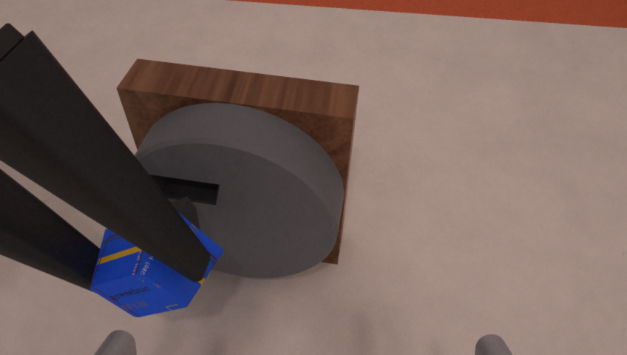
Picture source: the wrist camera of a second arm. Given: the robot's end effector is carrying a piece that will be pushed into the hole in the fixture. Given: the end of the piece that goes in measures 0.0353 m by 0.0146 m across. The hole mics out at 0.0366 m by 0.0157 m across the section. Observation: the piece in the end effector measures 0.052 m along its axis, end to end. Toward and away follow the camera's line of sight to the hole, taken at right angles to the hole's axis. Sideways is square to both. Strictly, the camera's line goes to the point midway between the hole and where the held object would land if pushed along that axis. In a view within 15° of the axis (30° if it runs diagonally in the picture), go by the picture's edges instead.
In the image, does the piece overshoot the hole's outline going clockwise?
No.
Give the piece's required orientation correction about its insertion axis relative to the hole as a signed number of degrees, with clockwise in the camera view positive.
36°
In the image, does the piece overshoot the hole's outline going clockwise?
No.
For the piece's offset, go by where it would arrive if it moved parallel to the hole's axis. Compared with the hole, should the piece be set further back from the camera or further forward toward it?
Further forward
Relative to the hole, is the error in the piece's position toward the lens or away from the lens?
Away from the lens
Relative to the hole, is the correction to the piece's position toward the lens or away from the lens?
Toward the lens
